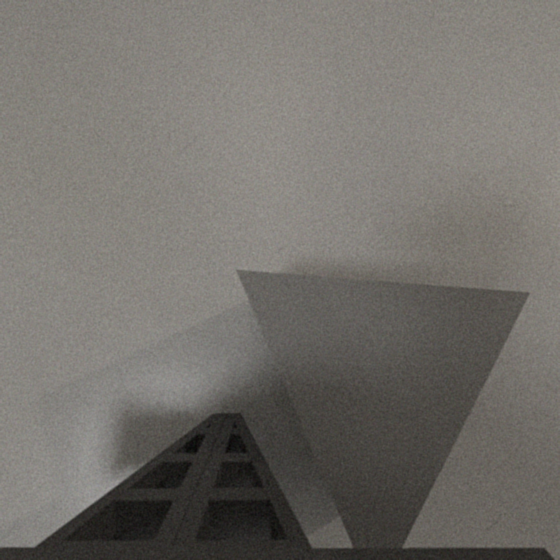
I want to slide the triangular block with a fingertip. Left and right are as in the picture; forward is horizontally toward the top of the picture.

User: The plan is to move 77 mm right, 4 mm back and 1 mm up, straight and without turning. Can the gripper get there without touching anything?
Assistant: No

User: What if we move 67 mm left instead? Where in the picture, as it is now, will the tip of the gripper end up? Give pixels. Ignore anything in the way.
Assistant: [32, 428]
